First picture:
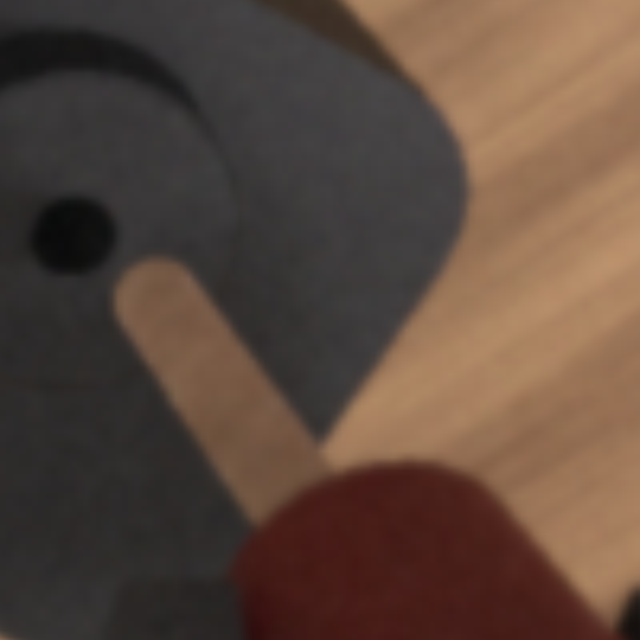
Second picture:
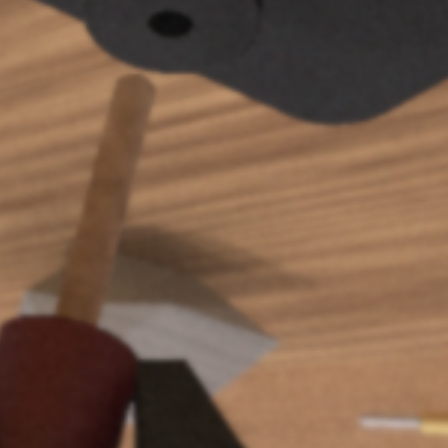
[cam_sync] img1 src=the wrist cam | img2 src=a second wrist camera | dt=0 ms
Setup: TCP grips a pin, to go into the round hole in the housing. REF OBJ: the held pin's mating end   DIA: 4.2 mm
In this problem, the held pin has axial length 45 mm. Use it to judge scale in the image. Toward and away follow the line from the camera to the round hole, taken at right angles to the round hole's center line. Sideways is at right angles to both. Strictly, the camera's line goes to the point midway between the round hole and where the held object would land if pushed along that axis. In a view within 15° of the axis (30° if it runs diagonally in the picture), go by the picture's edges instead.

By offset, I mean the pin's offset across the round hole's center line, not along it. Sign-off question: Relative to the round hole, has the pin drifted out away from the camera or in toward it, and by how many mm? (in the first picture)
Out away from the camera, 1.1 mm

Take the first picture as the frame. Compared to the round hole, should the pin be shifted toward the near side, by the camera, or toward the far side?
Toward the near side, 1.1 mm.

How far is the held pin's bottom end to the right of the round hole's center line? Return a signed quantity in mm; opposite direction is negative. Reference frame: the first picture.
+2.6

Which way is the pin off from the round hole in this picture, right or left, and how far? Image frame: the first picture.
Right, 2.6 mm

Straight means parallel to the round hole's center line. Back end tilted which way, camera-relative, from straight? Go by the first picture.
Away from the camera.

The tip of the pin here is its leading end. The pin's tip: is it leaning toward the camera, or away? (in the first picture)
toward

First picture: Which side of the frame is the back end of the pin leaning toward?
Right

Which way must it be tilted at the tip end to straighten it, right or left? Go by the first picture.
right

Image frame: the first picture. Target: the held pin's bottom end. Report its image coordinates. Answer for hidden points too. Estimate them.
(150, 292)

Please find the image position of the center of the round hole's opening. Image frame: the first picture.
(74, 238)

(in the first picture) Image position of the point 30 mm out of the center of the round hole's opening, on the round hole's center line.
(183, 512)

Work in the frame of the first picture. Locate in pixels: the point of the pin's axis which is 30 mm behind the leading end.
(372, 607)

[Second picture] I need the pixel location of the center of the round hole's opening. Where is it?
(170, 25)

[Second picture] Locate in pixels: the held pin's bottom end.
(136, 82)

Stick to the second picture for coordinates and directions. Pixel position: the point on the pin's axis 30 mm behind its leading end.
(68, 350)

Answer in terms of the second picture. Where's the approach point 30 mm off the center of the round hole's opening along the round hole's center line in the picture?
(143, 288)

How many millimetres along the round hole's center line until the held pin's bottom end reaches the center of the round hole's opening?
7.4 mm

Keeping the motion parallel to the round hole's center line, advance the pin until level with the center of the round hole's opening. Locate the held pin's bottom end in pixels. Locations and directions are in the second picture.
(143, 22)

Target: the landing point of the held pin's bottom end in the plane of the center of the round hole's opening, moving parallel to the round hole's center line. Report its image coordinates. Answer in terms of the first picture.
(125, 236)
